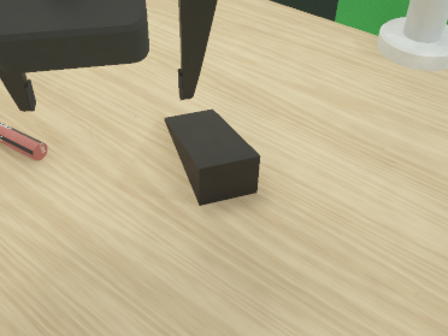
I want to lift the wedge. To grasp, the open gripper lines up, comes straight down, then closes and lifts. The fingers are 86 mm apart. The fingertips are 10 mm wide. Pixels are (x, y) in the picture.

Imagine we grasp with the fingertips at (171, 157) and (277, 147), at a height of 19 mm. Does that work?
Yes
